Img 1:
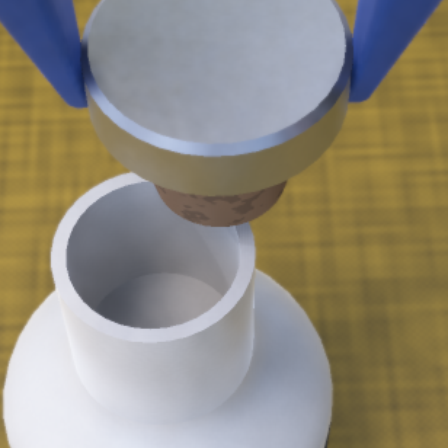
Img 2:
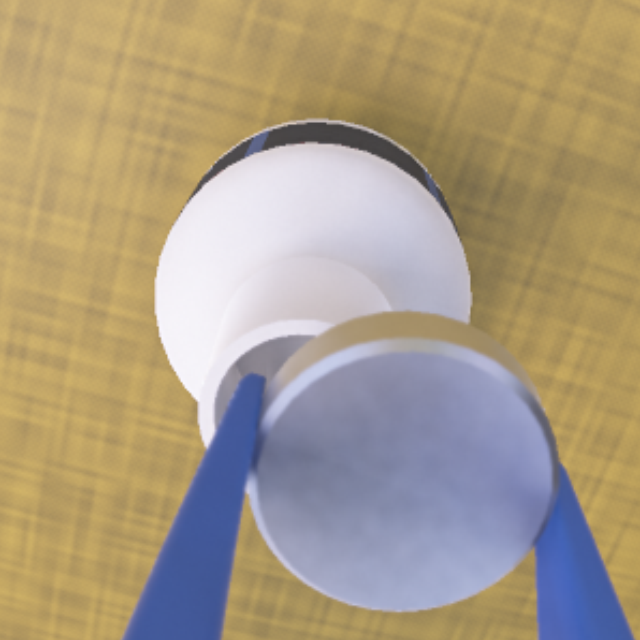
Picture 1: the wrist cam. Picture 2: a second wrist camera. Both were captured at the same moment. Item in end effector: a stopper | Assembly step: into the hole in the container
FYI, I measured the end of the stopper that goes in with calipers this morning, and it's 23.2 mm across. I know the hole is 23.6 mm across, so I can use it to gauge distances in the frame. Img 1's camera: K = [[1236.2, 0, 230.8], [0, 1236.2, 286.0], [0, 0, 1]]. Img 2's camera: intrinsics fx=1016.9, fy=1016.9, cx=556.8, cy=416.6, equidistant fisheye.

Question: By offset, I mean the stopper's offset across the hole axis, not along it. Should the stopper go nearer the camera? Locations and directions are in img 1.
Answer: Yes
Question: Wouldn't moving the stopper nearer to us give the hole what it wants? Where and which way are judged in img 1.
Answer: Yes
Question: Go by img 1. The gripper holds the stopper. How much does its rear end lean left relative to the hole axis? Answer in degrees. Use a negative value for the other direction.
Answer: 0
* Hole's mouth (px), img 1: (153, 252)
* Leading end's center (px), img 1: (220, 171)
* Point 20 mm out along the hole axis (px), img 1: (143, 164)
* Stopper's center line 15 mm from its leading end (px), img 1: (218, 100)
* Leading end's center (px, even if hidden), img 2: (394, 386)
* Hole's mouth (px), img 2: (302, 418)
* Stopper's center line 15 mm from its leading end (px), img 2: (400, 441)
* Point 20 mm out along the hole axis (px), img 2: (296, 498)
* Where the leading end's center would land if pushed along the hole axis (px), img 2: (393, 371)
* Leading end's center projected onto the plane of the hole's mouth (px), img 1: (220, 190)
